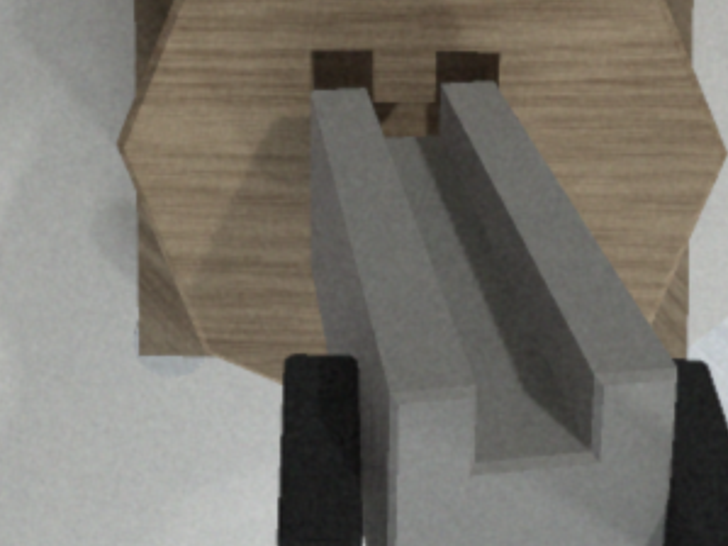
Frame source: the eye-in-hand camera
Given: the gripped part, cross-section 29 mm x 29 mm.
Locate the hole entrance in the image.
(404, 143)

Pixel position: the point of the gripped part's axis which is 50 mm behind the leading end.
(493, 414)

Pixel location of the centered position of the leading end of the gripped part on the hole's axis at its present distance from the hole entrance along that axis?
(406, 159)

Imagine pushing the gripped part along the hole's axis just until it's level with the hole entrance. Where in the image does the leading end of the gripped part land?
(399, 153)

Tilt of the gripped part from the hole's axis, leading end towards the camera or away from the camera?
Towards

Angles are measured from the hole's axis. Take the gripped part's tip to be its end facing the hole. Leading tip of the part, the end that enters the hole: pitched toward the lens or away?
Toward the lens

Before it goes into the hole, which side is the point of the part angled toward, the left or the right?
It's angled toward the left.

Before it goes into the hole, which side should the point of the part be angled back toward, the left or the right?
It should be angled back toward the right.

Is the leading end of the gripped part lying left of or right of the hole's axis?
Left

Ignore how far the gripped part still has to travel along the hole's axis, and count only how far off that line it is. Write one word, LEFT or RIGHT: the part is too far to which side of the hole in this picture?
LEFT

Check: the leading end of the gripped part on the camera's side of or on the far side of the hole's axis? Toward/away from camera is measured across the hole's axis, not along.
Far side

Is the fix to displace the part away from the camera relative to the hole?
No

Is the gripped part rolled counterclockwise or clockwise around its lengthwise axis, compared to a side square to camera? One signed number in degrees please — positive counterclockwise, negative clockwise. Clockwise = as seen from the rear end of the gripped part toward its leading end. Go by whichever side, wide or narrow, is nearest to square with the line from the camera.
-20

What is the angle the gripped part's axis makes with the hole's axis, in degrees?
11°
